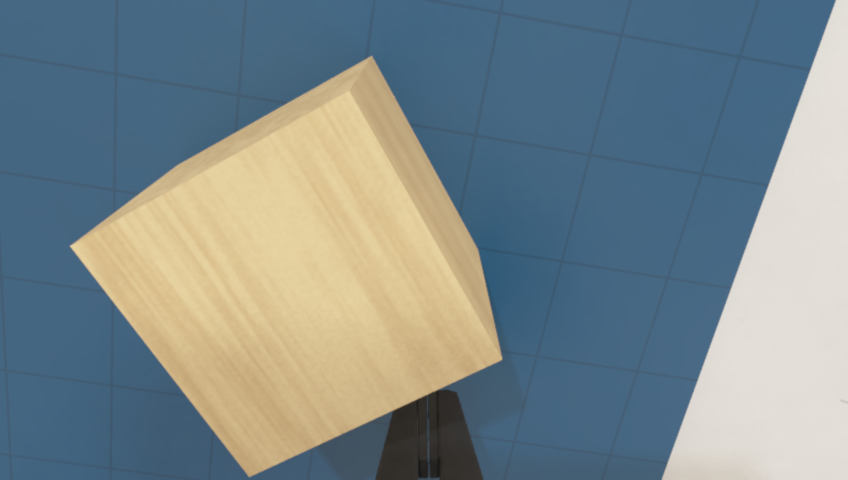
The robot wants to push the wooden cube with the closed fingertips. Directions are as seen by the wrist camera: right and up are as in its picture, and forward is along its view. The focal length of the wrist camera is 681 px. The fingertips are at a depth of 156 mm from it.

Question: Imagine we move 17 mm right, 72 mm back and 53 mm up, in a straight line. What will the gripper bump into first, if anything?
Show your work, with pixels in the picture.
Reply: Path of the gripper's tip: [427, 398] to [564, 103]
Height above the table: 7 mm to 55 mm
After 30 mm, a finger hits the wooden cube at [422, 329].
Answer: The wooden cube
